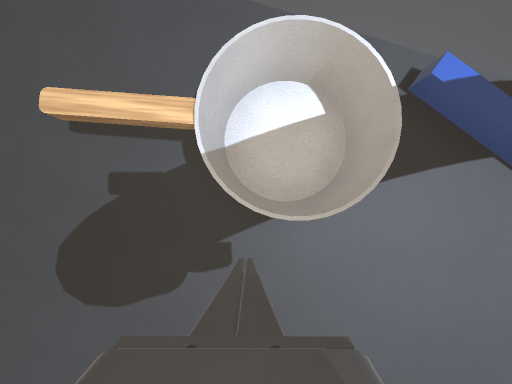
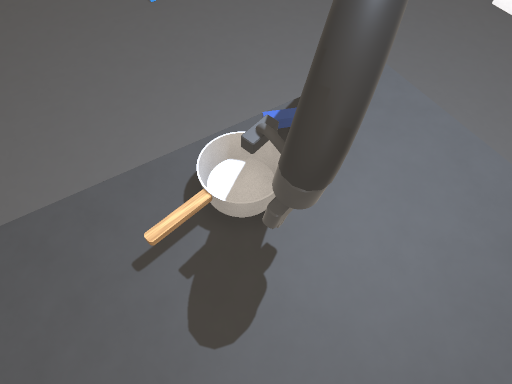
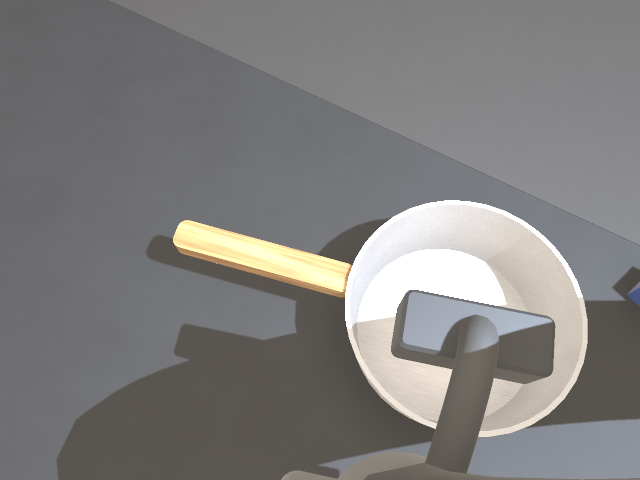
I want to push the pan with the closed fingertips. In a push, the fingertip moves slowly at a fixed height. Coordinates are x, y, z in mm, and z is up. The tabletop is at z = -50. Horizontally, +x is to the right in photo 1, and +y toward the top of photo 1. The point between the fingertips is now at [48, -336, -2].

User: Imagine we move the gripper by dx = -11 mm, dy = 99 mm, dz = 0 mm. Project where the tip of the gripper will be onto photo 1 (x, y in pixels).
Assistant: [233, 152]

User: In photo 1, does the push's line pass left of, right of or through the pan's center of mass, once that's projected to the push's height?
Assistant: Left of it

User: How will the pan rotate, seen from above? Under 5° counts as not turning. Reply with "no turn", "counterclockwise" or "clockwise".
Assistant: clockwise
